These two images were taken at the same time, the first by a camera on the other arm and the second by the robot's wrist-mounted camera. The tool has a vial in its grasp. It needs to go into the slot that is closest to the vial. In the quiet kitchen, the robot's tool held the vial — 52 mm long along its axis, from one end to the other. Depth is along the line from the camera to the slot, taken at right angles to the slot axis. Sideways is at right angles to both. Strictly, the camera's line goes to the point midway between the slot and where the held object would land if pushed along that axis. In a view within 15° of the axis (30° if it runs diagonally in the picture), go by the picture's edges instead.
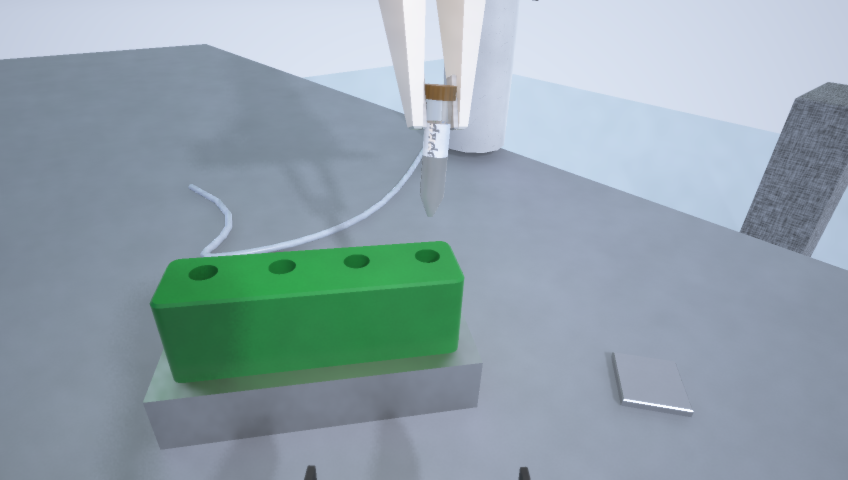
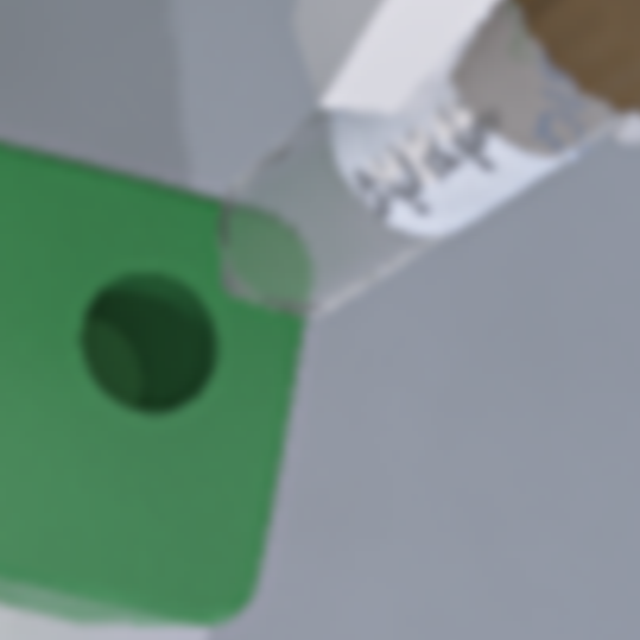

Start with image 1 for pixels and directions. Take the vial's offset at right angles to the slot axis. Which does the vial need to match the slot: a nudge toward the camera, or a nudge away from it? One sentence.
It needs a nudge toward the camera.

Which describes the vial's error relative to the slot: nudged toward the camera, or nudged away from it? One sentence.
It's nudged away from the camera.

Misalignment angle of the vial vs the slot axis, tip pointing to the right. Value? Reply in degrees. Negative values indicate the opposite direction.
-2

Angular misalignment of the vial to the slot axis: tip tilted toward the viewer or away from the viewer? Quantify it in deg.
9° toward

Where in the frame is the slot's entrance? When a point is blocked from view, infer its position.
(427, 255)

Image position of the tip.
(430, 216)

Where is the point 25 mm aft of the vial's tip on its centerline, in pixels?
(434, 156)

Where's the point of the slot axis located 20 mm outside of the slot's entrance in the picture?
(429, 214)

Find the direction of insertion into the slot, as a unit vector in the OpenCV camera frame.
[-0.03, 0.86, 0.50]

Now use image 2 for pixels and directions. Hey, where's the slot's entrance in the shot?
(150, 342)

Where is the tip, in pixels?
(237, 278)

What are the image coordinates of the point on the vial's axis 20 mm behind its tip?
(368, 180)

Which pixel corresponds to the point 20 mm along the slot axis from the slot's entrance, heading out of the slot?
(228, 301)

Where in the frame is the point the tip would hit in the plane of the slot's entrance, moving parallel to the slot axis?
(165, 318)

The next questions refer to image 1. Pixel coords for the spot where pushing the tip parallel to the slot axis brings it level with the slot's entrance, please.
(428, 253)
